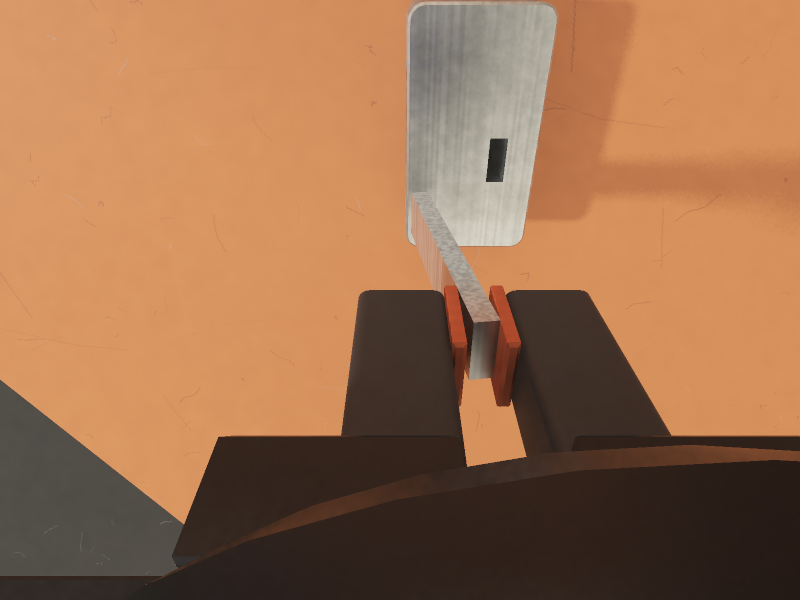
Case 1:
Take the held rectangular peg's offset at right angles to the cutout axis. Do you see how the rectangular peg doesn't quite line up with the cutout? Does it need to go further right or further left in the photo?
It needs to go further right.

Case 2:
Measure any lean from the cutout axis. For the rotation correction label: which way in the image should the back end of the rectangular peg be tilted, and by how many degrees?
Left, 8.3°

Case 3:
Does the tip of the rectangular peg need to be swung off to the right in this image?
Yes.

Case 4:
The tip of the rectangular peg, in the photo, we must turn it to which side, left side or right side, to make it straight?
right

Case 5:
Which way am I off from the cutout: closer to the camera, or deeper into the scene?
Deeper into the scene.
